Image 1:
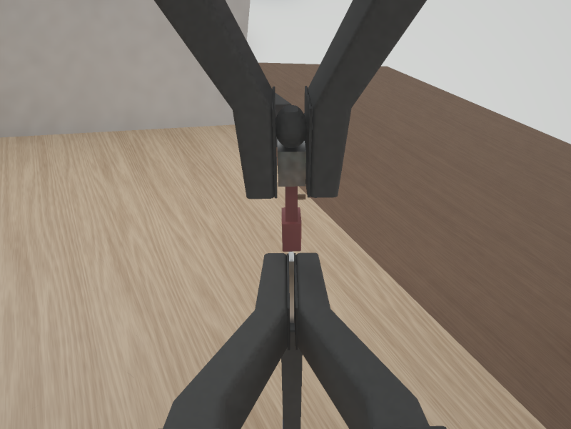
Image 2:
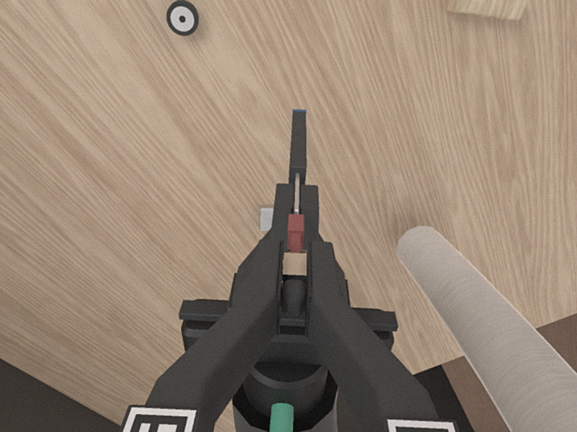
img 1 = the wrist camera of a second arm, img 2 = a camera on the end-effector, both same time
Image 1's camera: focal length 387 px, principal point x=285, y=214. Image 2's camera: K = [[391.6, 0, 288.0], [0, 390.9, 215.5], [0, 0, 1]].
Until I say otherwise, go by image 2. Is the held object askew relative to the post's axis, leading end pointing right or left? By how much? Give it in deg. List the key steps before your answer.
Leading end at x=295, y=223
30 mm back along its center line: x=294, y=269
If it were straight, that would be at x=294, y=269
The difference has a component of 0.0 px right
At about 2.59 px/mm, that's 0.0 / 2.59 = 0.0 mm
Its back end leans asin(0.0 / 30) = 0° that way
Answer: 0°
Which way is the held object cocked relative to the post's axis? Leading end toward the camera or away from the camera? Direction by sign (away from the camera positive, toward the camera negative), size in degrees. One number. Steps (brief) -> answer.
Leading end at x=295, y=223
30 mm back along its center line: x=294, y=269
If it were straight, that would be at x=294, y=269
The difference has a component of 0.0 px away from the camera
At about 1.89 px/mm, that's 0.0 / 1.89 = 0.0 mm
Its back end leans asin(0.0 / 30) = 0° that way
Answer: 0
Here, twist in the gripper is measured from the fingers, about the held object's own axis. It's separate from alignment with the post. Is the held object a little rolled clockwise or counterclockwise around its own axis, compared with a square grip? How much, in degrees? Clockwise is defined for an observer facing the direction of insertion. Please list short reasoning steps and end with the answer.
Across its leading end, its midline runs from x=288, y=222 to x=303, y=223
Square in the fingers, that would run from x=288, y=222 to x=303, y=223
So it's rolled about 0°
Answer: 0°
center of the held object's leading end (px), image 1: x=291, y=243
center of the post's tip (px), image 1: x=291, y=255
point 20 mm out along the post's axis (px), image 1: x=291, y=210
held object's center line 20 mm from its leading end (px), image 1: x=291, y=195
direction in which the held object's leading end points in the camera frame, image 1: [0.01, 0.83, 0.56]
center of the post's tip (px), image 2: x=296, y=215
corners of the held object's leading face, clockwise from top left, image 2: x=288, y=213, x=303, y=214, x=302, y=232, x=288, y=231
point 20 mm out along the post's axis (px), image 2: x=295, y=243
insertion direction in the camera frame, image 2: [0.03, -0.59, 0.81]
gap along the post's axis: 5.9 mm
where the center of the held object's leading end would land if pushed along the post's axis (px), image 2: x=296, y=215
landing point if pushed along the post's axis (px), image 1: x=291, y=255
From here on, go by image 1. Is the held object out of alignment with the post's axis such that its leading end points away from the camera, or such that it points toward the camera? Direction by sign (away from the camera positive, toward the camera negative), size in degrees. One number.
0
